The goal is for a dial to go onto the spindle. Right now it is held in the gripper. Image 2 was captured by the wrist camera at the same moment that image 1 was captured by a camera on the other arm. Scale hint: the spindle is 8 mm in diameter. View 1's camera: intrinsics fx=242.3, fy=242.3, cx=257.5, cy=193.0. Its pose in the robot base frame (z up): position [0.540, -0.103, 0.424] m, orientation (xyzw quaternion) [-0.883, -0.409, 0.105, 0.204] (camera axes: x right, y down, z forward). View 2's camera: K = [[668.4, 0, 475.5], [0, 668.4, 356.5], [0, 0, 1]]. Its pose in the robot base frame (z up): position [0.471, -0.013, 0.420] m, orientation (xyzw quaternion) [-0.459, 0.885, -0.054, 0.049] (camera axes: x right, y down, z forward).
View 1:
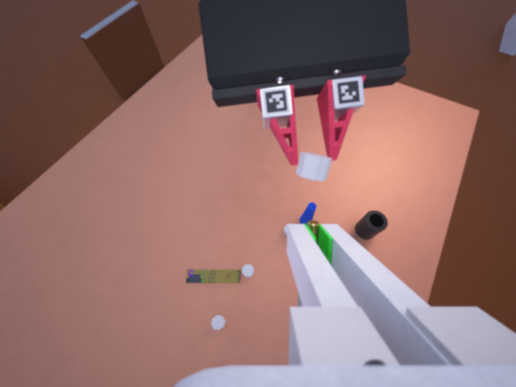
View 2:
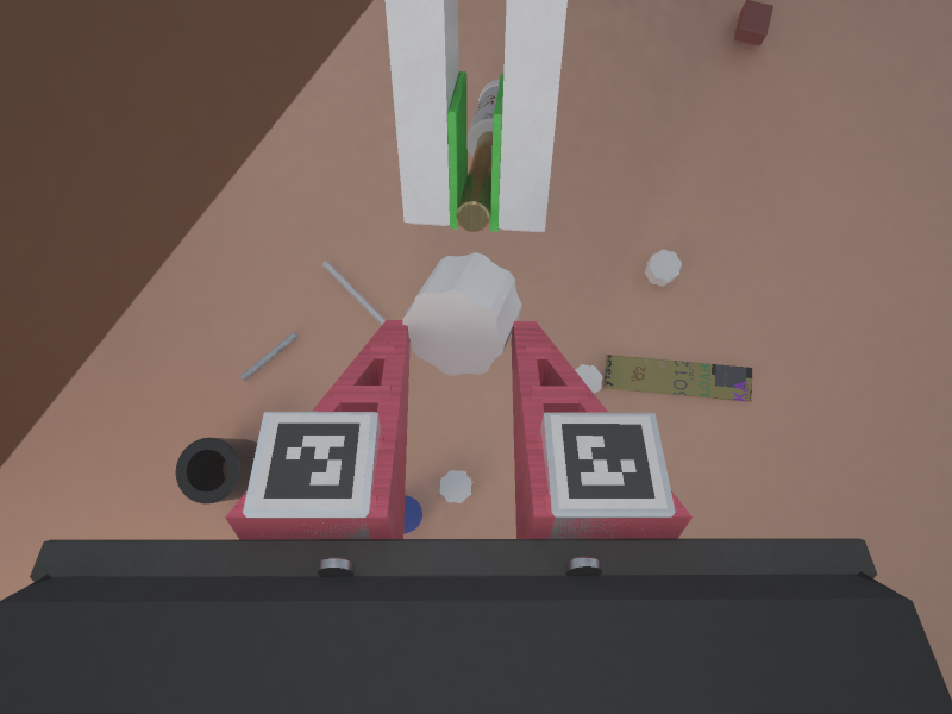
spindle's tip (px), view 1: (313, 222)
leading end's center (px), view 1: (310, 176)
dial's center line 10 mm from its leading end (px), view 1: (314, 162)
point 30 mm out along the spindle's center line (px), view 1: (316, 179)
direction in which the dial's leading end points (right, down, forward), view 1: [-0.18, 0.94, 0.29]
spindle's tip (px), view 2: (472, 217)
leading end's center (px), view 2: (474, 295)
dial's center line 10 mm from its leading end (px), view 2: (459, 322)
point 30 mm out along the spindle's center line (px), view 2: (456, 283)
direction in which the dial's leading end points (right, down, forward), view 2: [0.28, -0.59, 0.75]
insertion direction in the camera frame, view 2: [0.11, -0.61, 0.78]
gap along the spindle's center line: 32 mm
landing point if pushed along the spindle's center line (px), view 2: (488, 223)
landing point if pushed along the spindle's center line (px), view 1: (307, 221)
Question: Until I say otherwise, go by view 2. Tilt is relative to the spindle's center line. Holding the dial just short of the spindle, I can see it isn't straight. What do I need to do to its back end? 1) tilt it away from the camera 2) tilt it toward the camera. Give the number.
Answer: 2
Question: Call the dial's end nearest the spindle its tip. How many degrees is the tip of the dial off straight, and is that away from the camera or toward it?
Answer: 2°, toward the camera
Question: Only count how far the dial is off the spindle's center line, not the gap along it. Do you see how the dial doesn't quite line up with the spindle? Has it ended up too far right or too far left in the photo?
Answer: It's ended up too far right.
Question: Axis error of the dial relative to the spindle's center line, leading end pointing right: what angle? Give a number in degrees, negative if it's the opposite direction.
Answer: 10
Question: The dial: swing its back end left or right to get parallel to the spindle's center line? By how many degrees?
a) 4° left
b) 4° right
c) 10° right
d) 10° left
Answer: c
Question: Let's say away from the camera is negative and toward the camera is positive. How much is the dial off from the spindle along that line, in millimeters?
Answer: -1 mm
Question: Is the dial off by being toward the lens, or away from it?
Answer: Away from the lens, 1 mm.
